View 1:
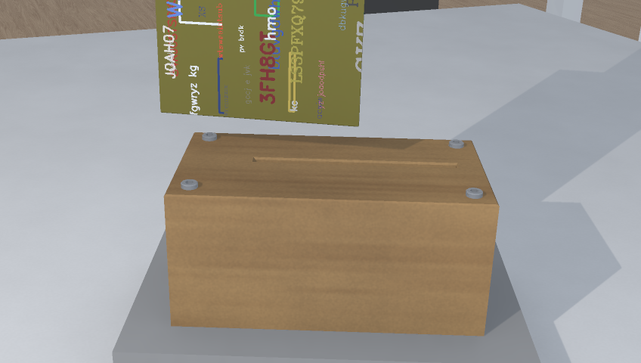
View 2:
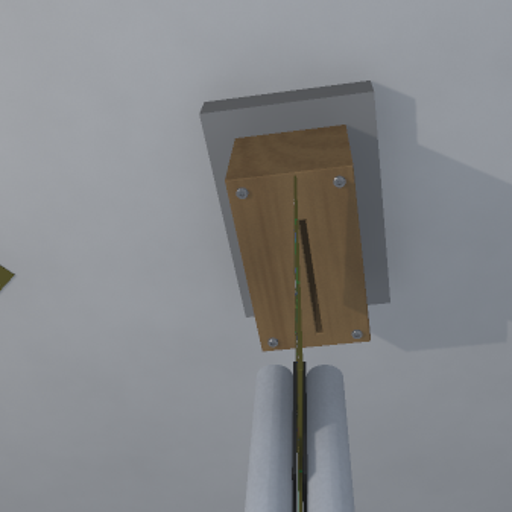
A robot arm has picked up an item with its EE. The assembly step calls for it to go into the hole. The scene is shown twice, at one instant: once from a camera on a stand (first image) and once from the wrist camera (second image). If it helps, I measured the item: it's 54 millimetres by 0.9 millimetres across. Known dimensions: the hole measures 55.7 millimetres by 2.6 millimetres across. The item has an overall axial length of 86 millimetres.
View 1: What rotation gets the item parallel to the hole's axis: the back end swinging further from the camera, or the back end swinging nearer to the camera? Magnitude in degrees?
nearer, 1°
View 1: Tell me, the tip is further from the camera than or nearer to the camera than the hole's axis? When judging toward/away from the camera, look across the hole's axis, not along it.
nearer
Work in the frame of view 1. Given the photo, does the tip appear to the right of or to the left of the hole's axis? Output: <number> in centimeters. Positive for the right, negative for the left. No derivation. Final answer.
-2.66
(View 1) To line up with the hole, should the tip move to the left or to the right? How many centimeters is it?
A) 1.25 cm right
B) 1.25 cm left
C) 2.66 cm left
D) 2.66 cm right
D
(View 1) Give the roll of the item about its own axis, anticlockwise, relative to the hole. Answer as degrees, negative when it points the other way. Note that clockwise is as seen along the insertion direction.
-8
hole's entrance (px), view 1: (355, 162)
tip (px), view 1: (258, 119)
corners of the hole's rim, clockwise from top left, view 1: (255, 157), (456, 163), (457, 167), (254, 161)
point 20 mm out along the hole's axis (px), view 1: (358, 92)
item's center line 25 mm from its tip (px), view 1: (258, 25)
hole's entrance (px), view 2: (311, 280)
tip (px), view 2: (295, 243)
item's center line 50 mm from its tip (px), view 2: (298, 343)
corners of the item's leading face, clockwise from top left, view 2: (293, 179), (296, 179), (296, 300), (294, 300)
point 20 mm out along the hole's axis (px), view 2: (312, 314)
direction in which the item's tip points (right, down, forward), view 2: [-0.01, -0.47, 0.88]
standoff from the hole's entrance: 1.27 cm
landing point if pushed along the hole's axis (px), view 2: (295, 224)
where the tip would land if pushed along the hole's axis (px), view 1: (258, 163)
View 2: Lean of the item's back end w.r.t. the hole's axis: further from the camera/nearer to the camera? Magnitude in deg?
0°
